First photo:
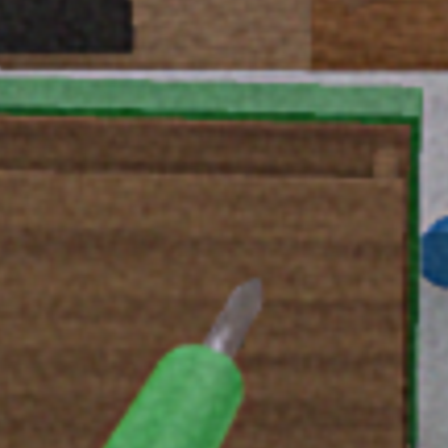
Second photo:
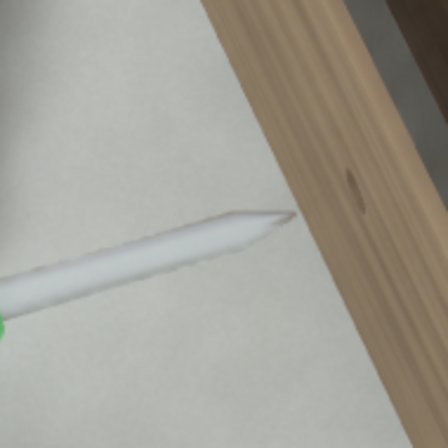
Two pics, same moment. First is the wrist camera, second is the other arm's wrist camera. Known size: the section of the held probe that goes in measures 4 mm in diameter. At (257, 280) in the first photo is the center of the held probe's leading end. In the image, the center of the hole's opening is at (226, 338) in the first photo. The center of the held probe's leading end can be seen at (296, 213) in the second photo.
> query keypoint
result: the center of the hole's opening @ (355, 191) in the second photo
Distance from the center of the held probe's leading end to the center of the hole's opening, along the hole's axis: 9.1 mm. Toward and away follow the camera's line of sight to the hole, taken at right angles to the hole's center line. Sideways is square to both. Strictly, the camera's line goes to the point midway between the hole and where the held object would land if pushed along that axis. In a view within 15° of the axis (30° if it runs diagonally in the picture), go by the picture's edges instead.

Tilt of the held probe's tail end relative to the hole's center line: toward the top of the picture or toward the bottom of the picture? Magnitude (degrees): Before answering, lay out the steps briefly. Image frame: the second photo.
Tip at (296, 213)
20 mm back along its center line: (100, 270)
If it were straight, that would be at (106, 290)
The difference has a component of 20.4 px toward the top of the picture
At about 10.6 px/mm, that's 20.4 / 10.6 = 1.9 mm
Its tail end leans asin(1.9 / 20) = 5° that way, so its tip points toward the bottom of the picture
Answer: 5° up
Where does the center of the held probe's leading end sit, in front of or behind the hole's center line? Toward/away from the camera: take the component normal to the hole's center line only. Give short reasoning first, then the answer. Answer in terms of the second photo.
The second photo: tip at (296, 213), hole at (355, 191)
The first photo: tip at (257, 280), hole at (226, 338)
Let g be the gap along the axis, d the offset away from the second photo's camera, and s the offset downward in the second photo
s ≈ -0.1 mm
In the second photo it looks 6.2 mm out along the axis: 0.98 g + 0.18 d = 6.2
In the first photo it looks -8.8 mm out along the axis: 0.53 g + 0.84 d + 0.09 s = -8.8
Solving: g = 9.3 mm, d = -16.4 mm
Answer: In front
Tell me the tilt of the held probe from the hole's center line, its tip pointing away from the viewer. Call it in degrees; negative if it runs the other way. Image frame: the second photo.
4
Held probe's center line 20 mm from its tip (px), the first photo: (223, 340)
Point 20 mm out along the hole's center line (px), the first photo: (201, 414)
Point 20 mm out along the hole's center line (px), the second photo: (179, 262)
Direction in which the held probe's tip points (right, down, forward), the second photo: [0.93, -0.31, 0.19]
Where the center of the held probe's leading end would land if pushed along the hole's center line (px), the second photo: (381, 179)
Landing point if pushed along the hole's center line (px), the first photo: (267, 250)
